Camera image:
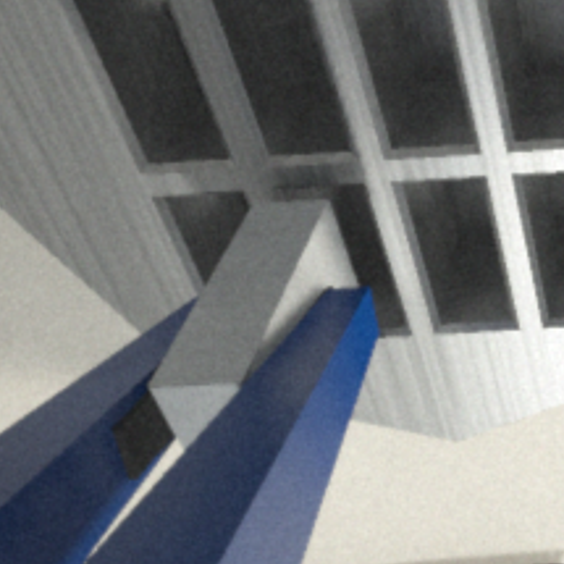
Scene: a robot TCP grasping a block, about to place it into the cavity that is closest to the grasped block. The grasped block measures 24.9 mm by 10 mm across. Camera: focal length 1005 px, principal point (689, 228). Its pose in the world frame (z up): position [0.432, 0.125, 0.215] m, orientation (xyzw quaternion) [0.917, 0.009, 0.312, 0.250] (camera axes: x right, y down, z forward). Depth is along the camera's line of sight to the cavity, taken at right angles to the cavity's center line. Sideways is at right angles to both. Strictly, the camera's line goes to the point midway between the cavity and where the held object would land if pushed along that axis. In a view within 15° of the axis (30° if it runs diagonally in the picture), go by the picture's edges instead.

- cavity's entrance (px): (345, 266)
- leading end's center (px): (318, 273)
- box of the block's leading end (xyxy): [253, 198, 376, 341]
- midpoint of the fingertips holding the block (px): (292, 310)
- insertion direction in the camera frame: [-0.01, -0.60, 0.80]
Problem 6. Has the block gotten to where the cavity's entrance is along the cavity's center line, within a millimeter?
no
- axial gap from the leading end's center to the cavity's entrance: 2.5 mm
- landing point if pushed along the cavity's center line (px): (323, 262)
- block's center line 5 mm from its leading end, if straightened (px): (307, 297)
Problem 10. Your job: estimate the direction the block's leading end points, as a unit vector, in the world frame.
[0.53, 0.16, -0.83]
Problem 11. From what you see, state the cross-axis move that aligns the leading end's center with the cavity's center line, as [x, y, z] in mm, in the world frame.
[2.6, -0.2, 1.6]
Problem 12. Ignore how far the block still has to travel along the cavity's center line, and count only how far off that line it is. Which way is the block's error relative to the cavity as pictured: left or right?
Left
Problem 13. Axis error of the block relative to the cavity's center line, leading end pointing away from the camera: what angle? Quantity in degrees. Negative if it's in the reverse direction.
0
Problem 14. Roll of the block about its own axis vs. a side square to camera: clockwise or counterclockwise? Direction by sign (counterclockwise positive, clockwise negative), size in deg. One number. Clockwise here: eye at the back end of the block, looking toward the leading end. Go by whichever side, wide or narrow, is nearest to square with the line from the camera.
33
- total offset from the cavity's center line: 3.1 mm
